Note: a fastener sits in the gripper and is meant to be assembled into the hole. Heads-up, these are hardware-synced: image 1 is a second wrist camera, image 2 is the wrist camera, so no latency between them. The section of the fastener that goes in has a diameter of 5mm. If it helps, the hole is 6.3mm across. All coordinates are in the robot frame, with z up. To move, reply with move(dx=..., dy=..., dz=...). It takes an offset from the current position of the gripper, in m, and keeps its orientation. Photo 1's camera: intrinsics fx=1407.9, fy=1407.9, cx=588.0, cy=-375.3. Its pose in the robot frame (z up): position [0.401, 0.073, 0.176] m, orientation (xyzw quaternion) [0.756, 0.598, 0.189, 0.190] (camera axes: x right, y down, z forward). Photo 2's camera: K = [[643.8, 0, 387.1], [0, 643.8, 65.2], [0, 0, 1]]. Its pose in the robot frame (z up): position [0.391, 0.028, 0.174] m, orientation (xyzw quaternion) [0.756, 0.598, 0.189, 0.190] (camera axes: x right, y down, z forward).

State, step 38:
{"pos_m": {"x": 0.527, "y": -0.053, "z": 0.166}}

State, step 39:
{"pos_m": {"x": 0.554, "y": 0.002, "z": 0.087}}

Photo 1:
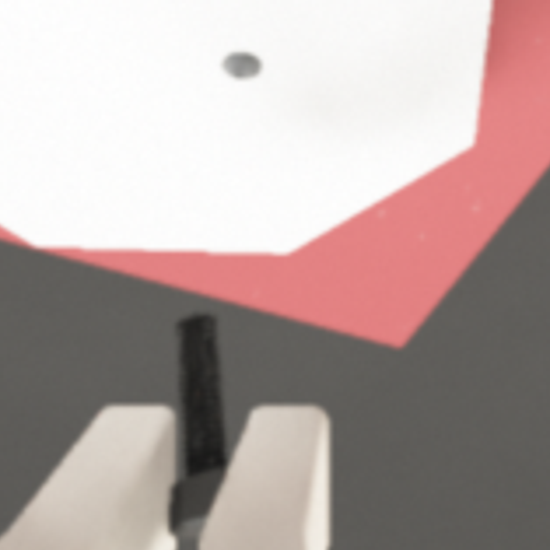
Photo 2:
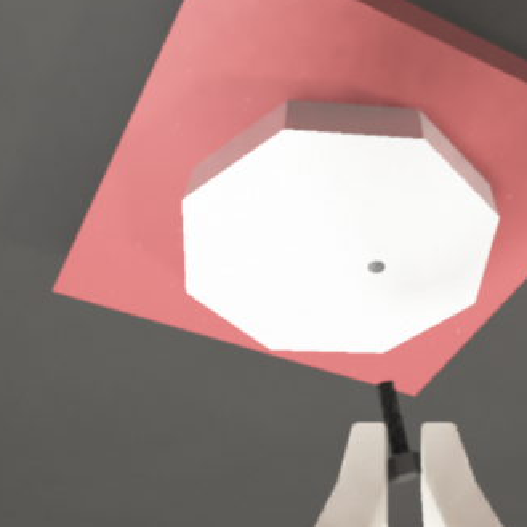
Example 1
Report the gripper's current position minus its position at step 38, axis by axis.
{"x": 0.027, "y": 0.055, "z": -0.079}

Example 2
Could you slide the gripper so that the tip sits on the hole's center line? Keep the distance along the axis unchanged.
move(dx=0.000, dy=-0.001, dz=0.000)
